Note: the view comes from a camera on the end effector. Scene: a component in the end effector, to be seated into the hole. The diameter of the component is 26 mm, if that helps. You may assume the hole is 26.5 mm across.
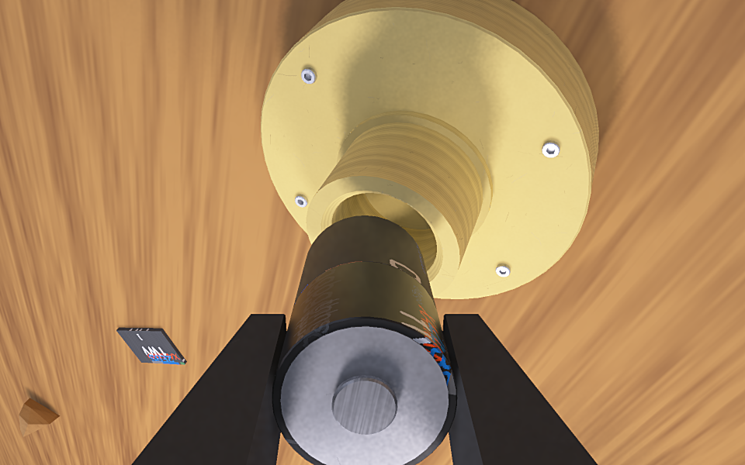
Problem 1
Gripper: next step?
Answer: Swing the component's tail end 10° to the left and 30° away from the viewer, pivoting on its leading end. Shift the component 4 mm away from the viewer. Then guide it straight in.
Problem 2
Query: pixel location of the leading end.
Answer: (364, 272)
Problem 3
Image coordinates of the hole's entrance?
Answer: (380, 243)
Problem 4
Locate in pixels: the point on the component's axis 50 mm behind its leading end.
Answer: (364, 402)
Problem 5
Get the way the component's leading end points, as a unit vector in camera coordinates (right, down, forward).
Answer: [0.00, -0.30, 0.95]
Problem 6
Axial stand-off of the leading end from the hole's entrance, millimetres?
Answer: 14 mm
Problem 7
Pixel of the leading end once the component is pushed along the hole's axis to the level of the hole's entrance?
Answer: (385, 234)
